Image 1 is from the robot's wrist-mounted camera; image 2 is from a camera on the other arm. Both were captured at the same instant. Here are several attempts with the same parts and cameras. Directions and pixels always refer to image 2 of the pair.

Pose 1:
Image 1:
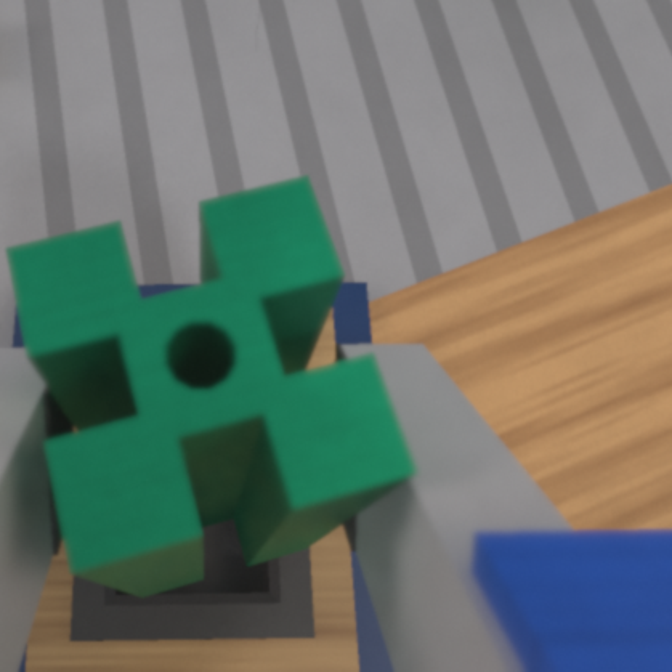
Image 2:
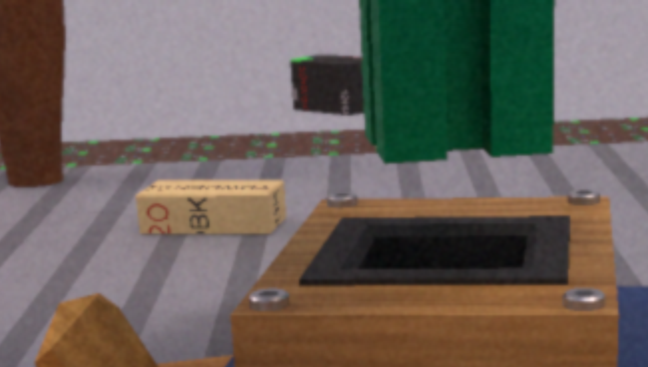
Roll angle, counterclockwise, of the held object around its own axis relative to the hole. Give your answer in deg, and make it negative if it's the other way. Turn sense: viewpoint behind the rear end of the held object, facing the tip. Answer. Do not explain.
15

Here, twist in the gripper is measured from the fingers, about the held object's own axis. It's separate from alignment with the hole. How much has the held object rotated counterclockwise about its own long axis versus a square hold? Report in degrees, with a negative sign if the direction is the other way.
15

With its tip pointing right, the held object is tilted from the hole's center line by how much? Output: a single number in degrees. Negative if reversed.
0
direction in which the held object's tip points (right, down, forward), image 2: [0.04, 0.92, 0.40]

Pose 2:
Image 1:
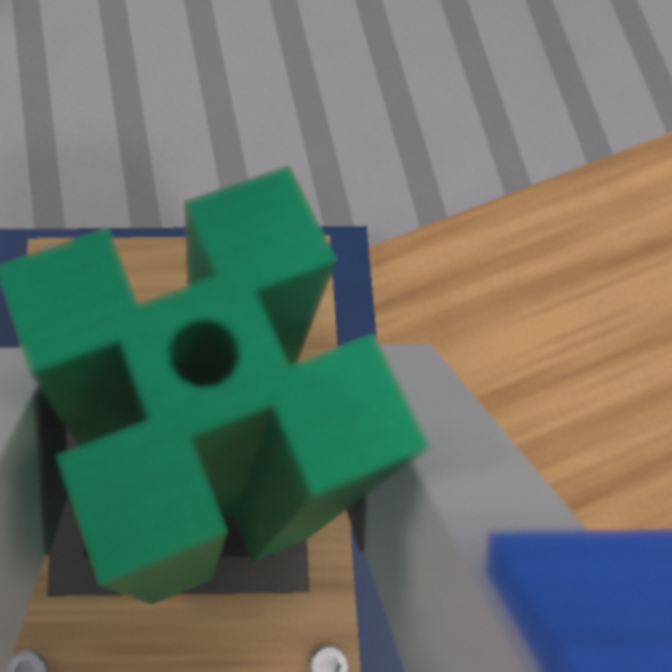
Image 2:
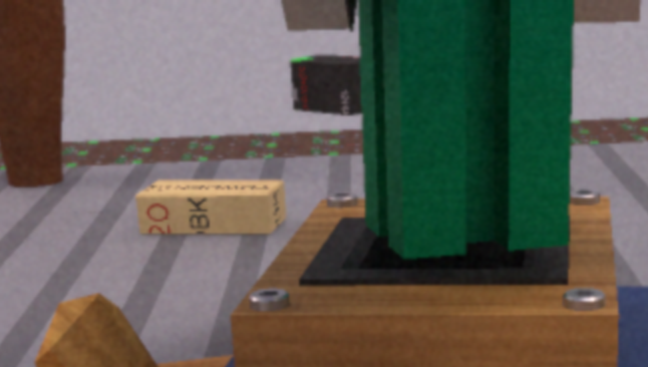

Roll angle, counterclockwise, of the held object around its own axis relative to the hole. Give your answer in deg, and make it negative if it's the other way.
21

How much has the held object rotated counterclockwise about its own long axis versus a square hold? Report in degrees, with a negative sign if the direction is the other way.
21

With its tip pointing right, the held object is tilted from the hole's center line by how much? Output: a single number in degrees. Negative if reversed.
-1
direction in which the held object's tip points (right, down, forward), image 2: [0.02, 0.93, 0.38]

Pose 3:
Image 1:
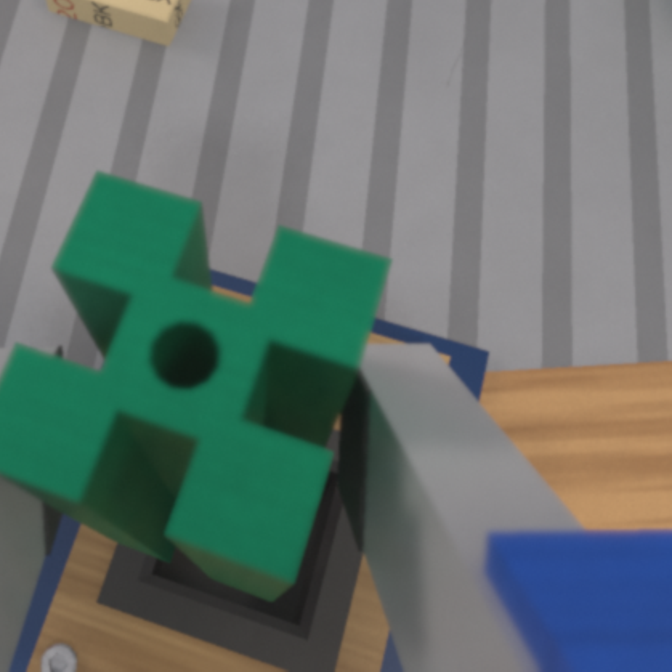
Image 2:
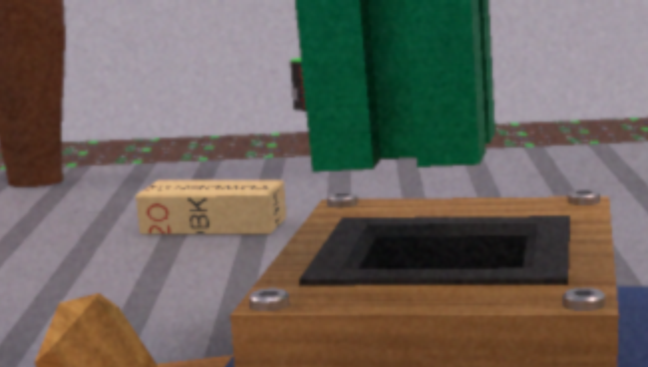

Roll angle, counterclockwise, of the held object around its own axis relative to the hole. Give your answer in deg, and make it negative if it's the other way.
-2

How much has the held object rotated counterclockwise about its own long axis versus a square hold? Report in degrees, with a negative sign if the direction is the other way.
-21

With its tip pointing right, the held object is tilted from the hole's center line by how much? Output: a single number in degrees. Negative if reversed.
2
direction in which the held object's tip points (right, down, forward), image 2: [0.08, 0.91, 0.41]

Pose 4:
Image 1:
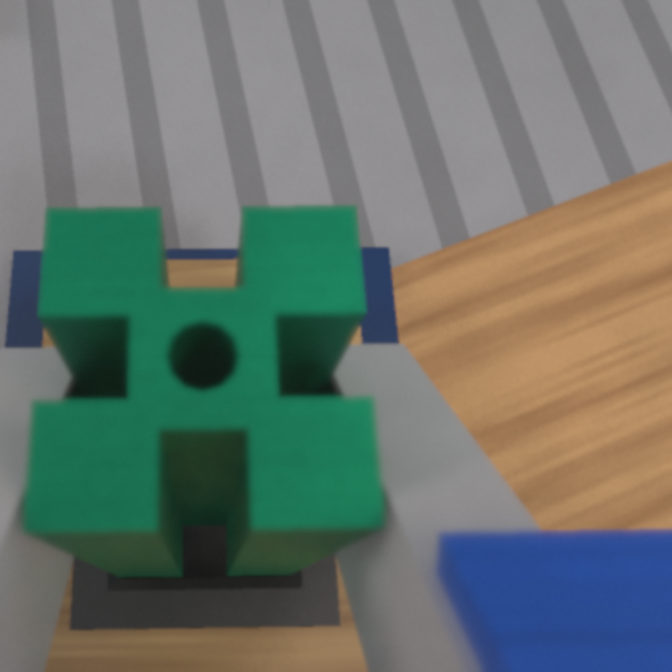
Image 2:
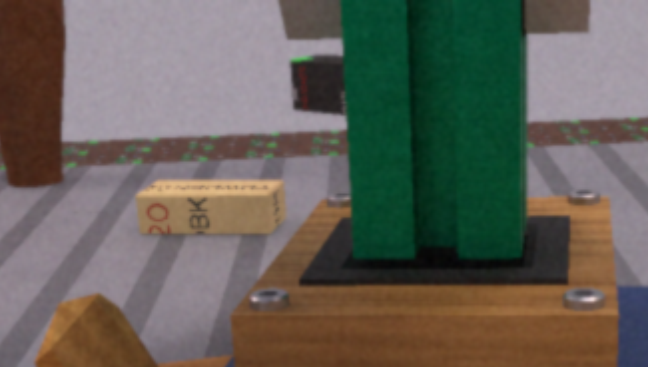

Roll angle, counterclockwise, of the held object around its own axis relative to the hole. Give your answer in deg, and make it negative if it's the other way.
0

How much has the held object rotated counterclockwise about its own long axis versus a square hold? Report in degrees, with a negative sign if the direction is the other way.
0

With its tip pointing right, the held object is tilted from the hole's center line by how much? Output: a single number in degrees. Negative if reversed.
0
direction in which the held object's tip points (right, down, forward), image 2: [0.04, 0.92, 0.40]

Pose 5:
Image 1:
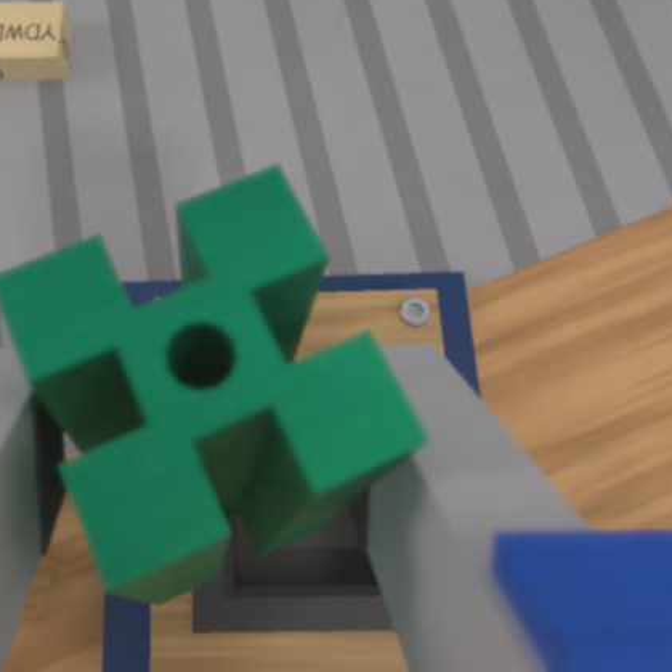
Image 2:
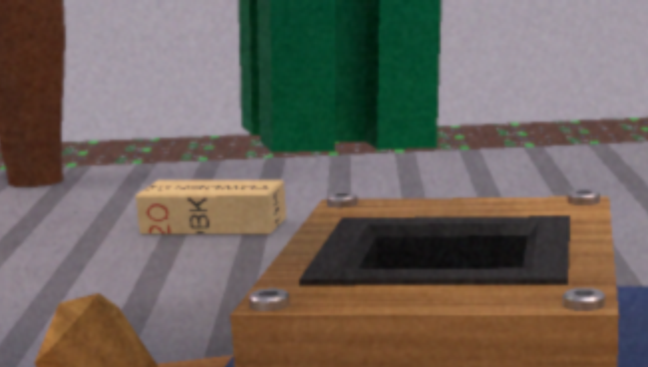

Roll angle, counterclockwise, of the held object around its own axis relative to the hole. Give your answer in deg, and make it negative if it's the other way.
23

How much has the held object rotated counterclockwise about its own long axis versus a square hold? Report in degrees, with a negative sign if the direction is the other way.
23

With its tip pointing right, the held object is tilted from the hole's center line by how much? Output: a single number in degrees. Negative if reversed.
-3
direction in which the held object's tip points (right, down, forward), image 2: [-0.02, 0.92, 0.39]

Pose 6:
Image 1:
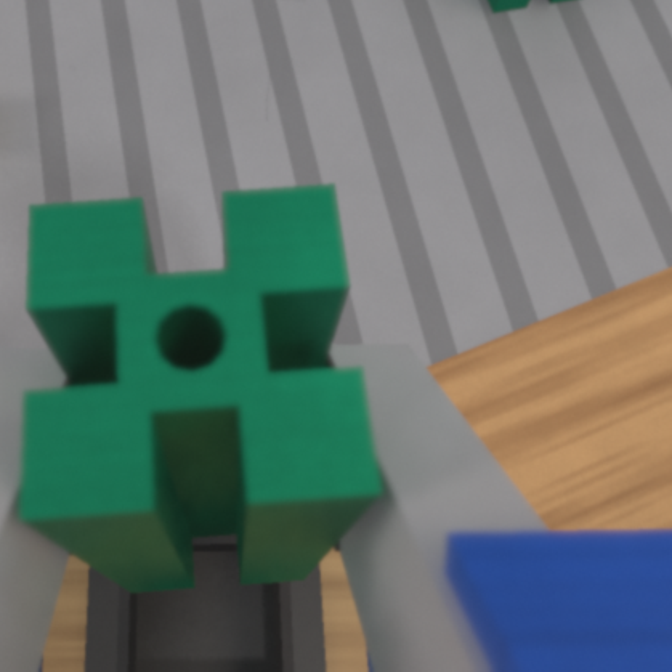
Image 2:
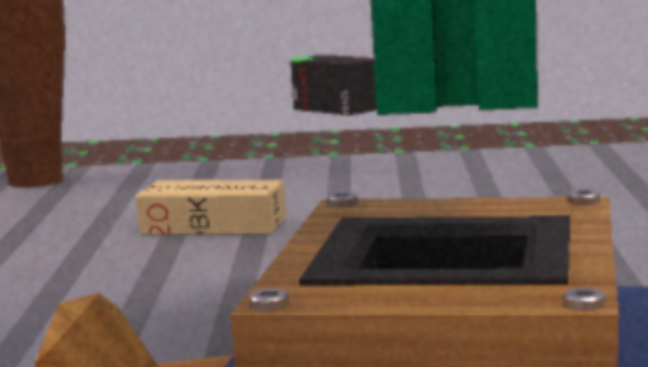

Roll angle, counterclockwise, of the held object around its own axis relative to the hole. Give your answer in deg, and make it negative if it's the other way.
3

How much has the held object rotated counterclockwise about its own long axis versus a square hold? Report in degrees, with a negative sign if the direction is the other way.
3

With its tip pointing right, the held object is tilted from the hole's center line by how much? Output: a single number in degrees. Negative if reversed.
1
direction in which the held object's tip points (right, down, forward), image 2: [0.05, 0.93, 0.37]
